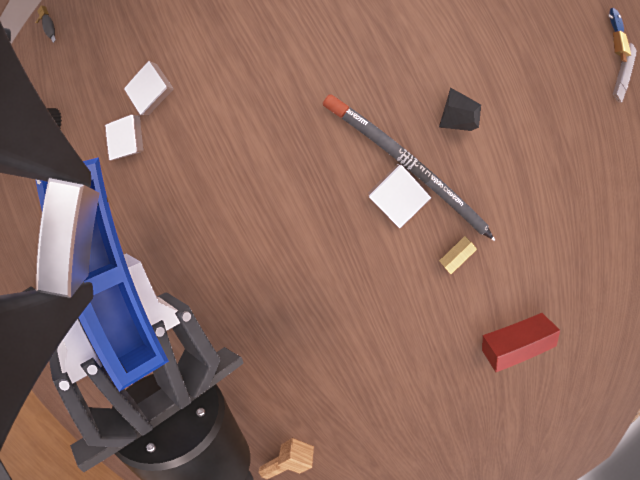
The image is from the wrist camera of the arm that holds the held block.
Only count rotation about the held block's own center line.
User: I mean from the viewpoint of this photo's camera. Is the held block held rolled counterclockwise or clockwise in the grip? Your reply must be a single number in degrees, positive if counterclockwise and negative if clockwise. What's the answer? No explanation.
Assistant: -11
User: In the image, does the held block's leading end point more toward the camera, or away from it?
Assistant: away
